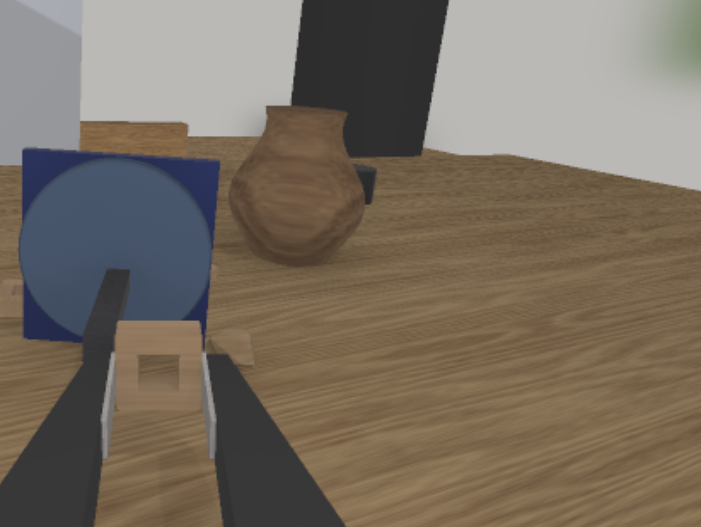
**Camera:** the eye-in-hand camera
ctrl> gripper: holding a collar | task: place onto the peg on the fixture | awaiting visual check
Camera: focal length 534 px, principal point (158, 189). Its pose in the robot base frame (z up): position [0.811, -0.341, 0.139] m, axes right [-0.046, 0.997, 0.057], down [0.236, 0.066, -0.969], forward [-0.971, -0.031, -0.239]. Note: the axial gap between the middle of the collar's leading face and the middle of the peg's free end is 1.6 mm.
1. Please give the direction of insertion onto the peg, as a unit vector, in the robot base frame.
[-1.00, 0.00, 0.00]

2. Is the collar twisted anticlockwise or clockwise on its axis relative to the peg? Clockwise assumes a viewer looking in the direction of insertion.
Anticlockwise

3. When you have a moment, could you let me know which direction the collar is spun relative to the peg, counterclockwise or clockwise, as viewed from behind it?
Counterclockwise

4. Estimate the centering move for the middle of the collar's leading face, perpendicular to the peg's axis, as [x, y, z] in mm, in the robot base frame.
[0.0, -16.2, -0.2]

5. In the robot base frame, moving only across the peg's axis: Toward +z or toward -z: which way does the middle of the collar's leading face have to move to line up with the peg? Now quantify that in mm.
0 mm

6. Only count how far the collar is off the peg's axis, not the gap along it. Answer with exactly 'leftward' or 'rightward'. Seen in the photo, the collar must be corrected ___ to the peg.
leftward

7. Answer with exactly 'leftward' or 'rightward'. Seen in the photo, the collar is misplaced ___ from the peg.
rightward

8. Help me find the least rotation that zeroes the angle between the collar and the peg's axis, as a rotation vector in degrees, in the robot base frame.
[0, -1, -3]

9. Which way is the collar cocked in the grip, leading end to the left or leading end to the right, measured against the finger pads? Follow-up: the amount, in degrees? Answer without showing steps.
0°

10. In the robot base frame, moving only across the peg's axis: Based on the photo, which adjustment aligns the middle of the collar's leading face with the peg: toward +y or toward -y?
-y
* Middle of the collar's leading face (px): (158, 356)
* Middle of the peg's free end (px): (97, 349)
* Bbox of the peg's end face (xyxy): [82, 334, 113, 364]
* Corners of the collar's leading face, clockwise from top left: (117, 319), (200, 319), (198, 392), (118, 392)
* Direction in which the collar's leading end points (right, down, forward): [0.00, -0.25, 0.97]
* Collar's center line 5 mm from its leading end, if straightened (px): (157, 367)
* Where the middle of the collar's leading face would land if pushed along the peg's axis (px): (158, 353)
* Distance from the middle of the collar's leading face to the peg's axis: 16 mm
